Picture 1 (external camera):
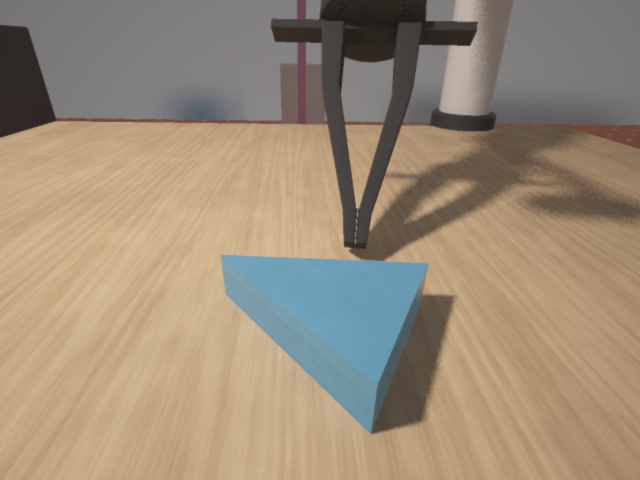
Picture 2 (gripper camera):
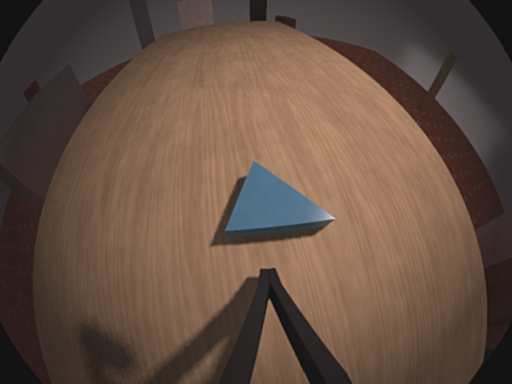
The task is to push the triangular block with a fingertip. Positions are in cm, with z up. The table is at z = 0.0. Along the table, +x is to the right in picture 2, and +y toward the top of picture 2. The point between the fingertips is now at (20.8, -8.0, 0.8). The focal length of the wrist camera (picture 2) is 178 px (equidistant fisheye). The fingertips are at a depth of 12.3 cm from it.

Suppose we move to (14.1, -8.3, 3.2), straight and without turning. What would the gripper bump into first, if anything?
Nothing
